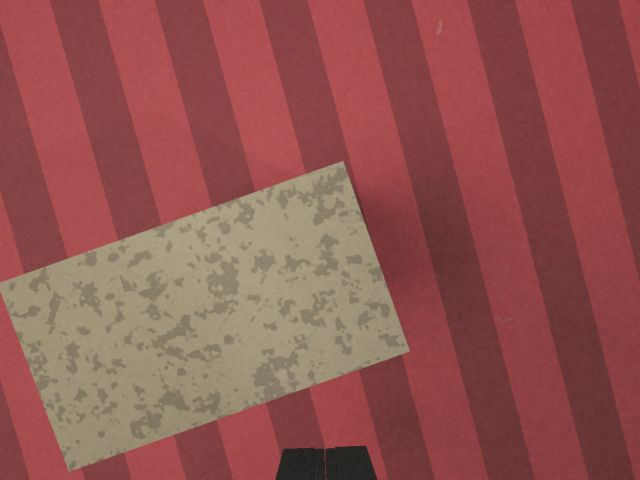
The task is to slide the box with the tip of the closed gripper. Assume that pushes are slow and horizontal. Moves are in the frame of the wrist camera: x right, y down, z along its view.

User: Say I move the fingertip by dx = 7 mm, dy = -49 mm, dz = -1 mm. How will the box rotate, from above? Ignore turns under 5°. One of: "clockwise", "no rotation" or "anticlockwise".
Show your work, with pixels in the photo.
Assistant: The push goes from (325, 470) to (358, 256).
In the photo, it goes mostly up.
The center of mass is at (237, 290). Projected to the push's height, it's at (226, 299).
The push's line passes right of the center of mass.
Pushing up, right of the center of mass, turns it counterclockwise.
Answer: anticlockwise
